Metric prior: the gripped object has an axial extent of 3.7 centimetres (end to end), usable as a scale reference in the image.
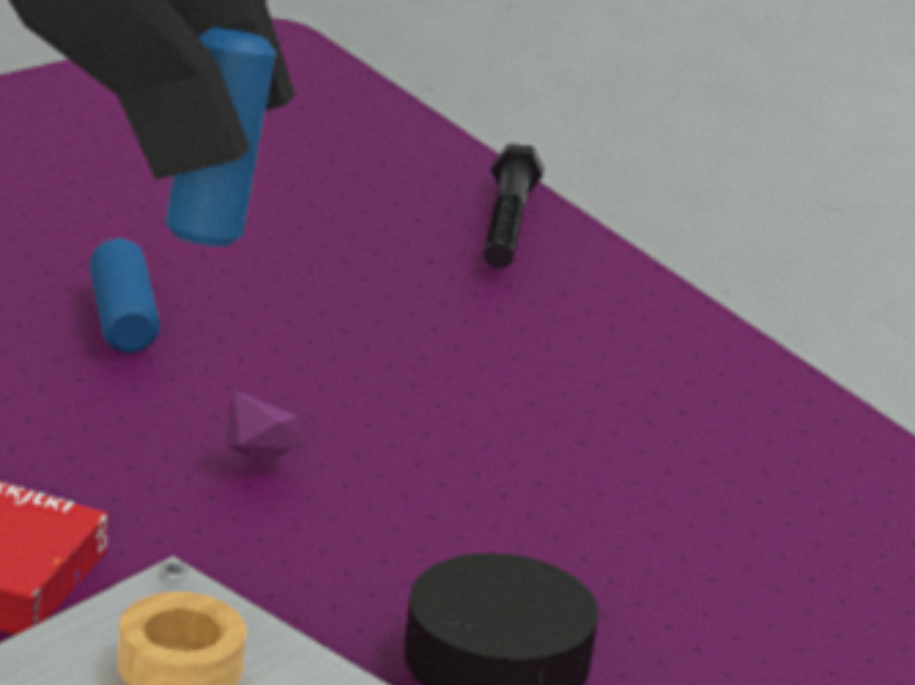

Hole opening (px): (182, 626)
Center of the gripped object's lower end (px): (202, 239)
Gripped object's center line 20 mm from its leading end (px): (220, 130)
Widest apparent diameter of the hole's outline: 77 px
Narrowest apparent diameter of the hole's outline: 44 px
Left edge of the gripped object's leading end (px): (174, 235)
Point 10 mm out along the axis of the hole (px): (185, 584)
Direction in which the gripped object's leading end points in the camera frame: [-0.14, 0.93, 0.35]
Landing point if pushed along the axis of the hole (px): (178, 625)
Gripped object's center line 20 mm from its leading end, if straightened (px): (208, 139)
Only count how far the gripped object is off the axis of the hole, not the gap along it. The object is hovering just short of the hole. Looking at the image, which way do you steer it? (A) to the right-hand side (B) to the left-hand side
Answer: A
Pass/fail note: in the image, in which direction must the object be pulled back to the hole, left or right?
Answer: Right
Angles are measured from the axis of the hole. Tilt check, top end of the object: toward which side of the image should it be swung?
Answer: Left
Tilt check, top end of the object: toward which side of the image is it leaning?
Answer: Right
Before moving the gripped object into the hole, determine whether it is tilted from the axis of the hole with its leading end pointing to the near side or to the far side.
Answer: Near side
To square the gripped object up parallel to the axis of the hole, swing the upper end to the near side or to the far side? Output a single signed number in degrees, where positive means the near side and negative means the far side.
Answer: 17
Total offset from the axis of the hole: 0.9 mm
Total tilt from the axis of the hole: 18°
